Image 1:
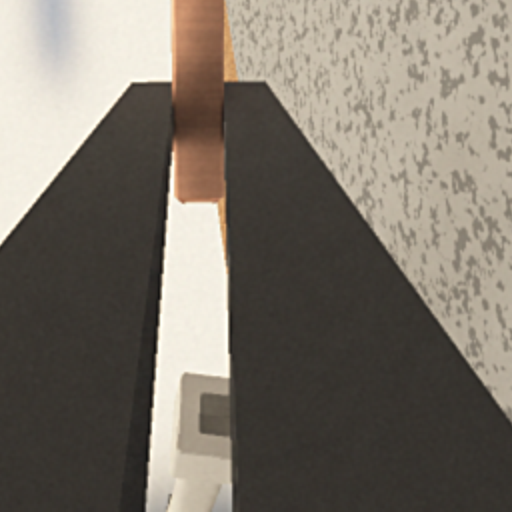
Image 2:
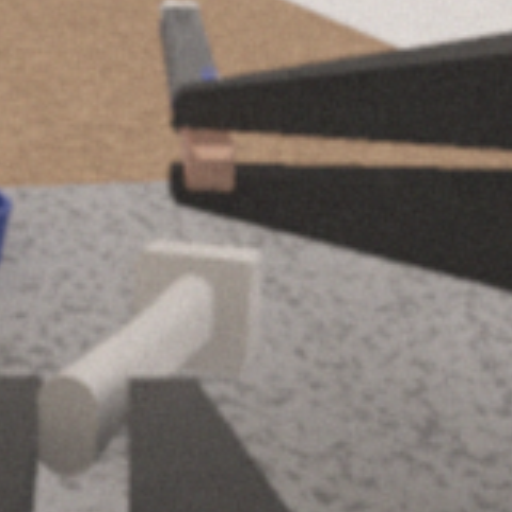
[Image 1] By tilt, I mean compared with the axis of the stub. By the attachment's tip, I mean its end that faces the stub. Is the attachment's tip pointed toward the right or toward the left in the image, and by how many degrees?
Toward the right, 10°

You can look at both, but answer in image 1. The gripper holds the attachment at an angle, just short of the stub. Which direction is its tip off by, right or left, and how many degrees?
Right, 10 degrees

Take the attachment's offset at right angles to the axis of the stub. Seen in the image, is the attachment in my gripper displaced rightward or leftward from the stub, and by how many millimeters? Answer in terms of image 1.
Rightward, 4.2 mm

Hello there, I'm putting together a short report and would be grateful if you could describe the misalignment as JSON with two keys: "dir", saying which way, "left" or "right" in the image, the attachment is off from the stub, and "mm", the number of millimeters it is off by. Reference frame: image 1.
{"dir": "right", "mm": 4.2}

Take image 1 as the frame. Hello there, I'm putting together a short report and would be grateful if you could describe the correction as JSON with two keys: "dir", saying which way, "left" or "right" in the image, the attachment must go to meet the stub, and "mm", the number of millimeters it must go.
{"dir": "left", "mm": 4.2}

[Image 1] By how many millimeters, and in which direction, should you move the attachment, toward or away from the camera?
4.8 mm toward the camera

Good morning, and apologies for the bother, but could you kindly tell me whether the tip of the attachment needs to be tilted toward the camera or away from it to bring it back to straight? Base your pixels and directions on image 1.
Away

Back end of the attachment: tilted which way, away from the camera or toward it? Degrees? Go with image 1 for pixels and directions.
Away from the camera, 17°

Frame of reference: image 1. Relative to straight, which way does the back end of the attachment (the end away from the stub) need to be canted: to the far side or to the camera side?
Camera side
